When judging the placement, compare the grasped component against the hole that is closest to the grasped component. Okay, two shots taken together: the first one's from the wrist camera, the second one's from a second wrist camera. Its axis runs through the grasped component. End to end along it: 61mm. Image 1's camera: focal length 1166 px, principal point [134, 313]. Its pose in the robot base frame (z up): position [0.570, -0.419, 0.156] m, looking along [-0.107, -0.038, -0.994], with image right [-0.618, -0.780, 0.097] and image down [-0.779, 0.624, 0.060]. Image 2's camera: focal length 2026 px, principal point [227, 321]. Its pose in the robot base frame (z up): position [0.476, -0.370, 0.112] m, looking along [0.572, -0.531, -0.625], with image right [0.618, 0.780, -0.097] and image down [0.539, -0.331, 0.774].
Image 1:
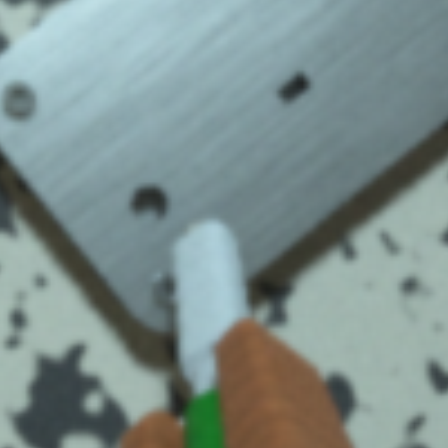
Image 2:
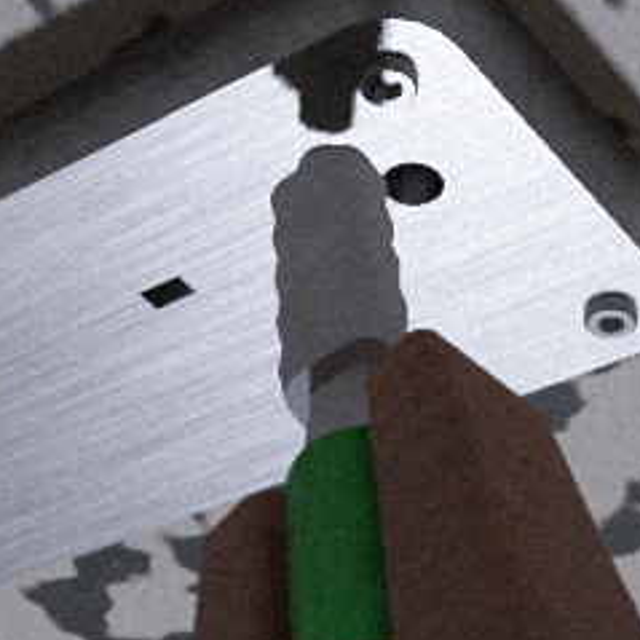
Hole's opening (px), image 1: [149, 203]
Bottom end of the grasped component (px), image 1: [202, 235]
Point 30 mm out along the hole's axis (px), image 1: [182, 193]
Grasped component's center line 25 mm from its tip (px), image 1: [215, 330]
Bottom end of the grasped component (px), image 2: [325, 169]
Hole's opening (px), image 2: [412, 184]
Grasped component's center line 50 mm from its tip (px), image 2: [369, 568]
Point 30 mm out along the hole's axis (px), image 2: [394, 528]
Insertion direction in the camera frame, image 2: [0.10, -0.77, 0.63]
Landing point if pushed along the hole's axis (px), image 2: [328, 140]
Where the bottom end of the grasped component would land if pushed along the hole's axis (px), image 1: [199, 235]
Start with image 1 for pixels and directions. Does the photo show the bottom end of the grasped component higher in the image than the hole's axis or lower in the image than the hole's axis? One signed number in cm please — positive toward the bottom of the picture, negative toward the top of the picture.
0.40
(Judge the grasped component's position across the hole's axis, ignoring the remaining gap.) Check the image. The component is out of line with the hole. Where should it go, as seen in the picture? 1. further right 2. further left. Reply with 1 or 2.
2
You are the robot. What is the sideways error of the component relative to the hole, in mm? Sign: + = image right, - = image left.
+6.3 mm
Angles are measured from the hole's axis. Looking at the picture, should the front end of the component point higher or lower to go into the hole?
lower
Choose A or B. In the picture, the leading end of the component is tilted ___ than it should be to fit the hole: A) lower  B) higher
B
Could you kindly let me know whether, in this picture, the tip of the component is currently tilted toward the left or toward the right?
The tip is tilted toward the right.
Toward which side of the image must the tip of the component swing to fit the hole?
Left
